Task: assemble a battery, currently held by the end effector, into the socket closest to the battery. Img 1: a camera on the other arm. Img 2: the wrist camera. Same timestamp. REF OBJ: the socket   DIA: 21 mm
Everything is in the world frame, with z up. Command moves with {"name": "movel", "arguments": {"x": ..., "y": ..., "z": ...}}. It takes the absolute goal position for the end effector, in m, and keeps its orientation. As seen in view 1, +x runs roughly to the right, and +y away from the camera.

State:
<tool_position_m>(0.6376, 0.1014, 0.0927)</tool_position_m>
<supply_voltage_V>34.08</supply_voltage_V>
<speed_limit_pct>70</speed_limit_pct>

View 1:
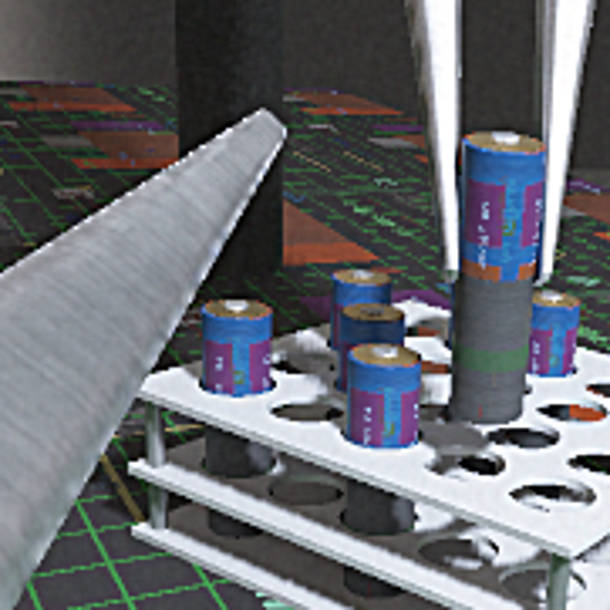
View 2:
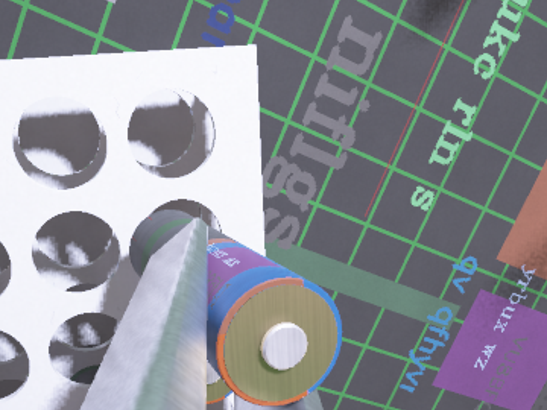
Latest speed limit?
70%

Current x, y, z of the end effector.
(0.6376, 0.1014, 0.0927)

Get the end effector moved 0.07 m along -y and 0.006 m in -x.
{"name": "movel", "arguments": {"x": 0.6316, "y": 0.0314, "z": 0.0927}}
